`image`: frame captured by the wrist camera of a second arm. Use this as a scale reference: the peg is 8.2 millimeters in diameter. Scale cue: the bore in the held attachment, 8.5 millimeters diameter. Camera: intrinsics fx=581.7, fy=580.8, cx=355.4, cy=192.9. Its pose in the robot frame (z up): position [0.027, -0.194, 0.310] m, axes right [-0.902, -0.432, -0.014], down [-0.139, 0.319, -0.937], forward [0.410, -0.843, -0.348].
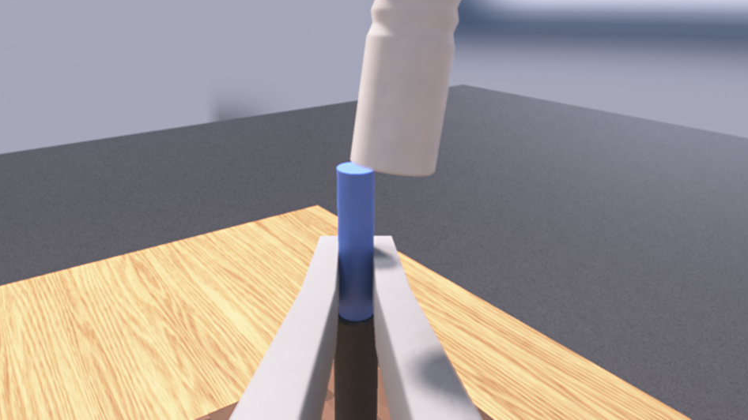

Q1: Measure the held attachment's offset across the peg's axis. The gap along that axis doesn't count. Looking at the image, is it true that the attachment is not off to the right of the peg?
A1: No
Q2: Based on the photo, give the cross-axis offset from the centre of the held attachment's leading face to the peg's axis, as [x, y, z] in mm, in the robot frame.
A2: [20.8, -30.8, 0.1]
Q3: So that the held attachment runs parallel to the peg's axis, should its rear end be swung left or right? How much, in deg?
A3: left, 7 deg
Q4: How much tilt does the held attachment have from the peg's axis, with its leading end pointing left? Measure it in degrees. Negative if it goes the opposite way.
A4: +7
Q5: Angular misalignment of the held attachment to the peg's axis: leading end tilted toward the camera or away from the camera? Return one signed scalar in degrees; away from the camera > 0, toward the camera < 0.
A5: -8
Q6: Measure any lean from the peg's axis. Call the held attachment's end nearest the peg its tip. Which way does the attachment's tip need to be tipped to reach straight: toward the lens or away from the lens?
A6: Away from the lens, by 8°.
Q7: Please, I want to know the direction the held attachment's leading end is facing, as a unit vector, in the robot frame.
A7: [0.07, 0.18, -0.98]
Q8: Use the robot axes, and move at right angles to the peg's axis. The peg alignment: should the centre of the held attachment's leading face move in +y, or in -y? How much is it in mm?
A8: -y, 31 mm
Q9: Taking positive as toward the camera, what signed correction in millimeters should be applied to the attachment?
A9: -37 mm
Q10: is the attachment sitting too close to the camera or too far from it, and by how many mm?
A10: too close to the camera, 37 mm
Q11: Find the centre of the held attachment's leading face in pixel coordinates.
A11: [392, 166]
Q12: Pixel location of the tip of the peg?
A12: [355, 167]
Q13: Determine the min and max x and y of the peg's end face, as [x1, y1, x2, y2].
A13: [337, 162, 374, 173]
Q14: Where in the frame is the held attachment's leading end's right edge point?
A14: [434, 172]
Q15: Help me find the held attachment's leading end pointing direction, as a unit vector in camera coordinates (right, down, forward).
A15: [-0.13, 0.97, 0.22]
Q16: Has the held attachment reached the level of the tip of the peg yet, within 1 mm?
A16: no
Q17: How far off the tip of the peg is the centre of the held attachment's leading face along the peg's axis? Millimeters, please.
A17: 12 mm
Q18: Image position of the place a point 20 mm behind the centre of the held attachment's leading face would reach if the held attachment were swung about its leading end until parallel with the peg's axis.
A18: [395, 27]
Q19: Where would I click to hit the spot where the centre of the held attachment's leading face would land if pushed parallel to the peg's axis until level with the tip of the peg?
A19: [390, 240]
